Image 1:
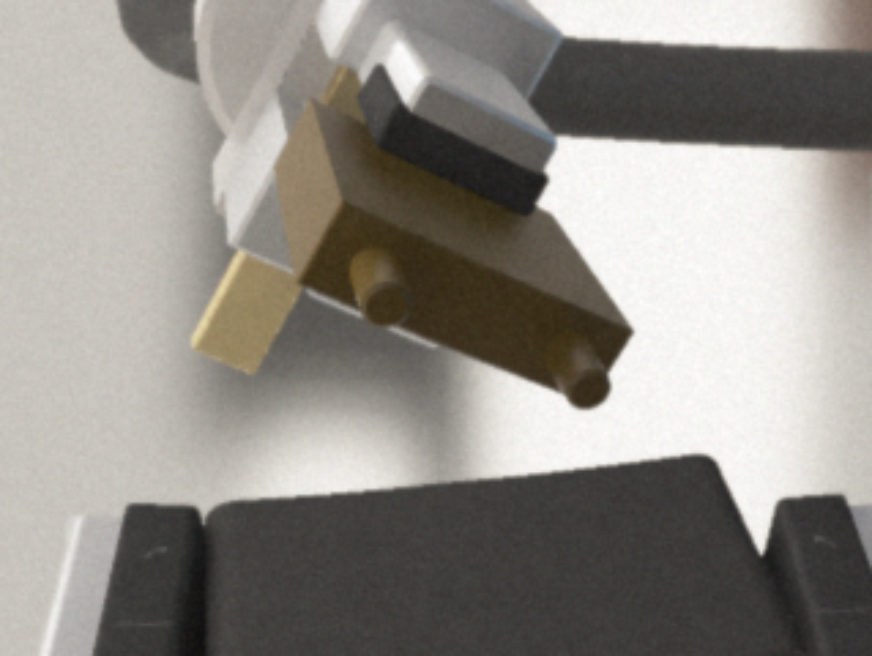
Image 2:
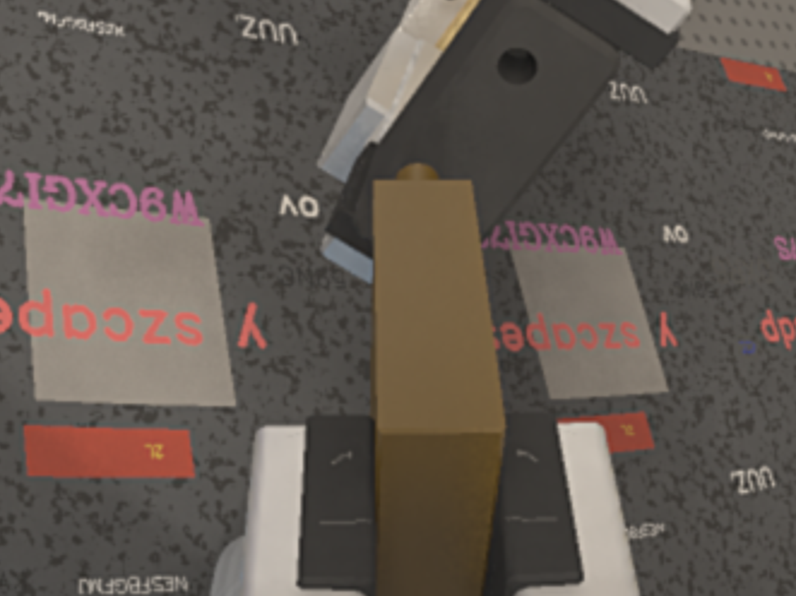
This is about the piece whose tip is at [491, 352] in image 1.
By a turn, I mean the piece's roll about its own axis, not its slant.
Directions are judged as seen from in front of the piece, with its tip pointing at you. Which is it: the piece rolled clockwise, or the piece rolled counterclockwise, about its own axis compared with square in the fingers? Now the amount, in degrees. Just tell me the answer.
0 degrees

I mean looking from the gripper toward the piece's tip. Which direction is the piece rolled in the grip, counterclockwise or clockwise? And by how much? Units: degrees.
0 degrees

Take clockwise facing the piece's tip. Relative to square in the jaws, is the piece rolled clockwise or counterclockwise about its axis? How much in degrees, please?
0 degrees

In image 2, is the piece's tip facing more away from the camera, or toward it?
away
